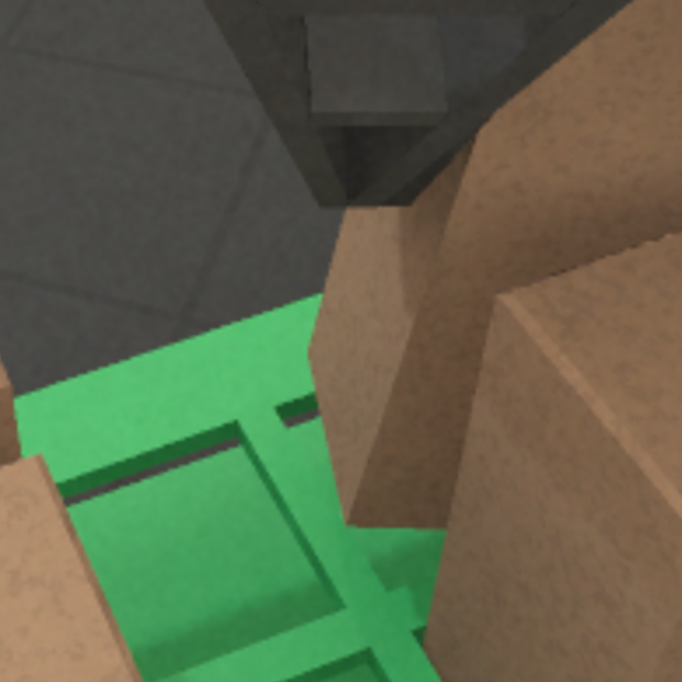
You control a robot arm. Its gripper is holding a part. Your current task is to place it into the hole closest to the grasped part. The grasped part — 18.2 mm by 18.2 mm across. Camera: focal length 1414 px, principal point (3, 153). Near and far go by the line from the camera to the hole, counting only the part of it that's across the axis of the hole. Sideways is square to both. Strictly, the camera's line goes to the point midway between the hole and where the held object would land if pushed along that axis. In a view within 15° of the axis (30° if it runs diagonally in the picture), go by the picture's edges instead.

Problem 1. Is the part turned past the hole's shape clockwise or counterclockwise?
clockwise
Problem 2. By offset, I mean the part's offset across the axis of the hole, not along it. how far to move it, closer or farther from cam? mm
farther, 1 mm
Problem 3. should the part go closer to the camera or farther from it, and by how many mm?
farther from the camera, 1 mm
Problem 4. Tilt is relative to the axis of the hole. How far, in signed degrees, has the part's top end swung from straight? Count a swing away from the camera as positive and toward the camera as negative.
+6°
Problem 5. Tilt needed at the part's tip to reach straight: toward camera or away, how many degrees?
Away, 6°
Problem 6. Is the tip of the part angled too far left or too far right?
Too far left
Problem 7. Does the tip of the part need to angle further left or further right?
Further right
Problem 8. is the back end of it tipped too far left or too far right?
right
